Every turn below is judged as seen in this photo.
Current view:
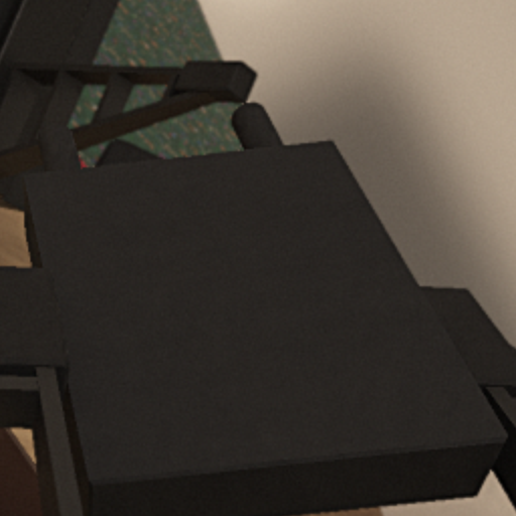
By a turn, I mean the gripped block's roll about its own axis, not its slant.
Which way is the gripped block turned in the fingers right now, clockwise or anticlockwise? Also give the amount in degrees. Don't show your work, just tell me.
9° anticlockwise
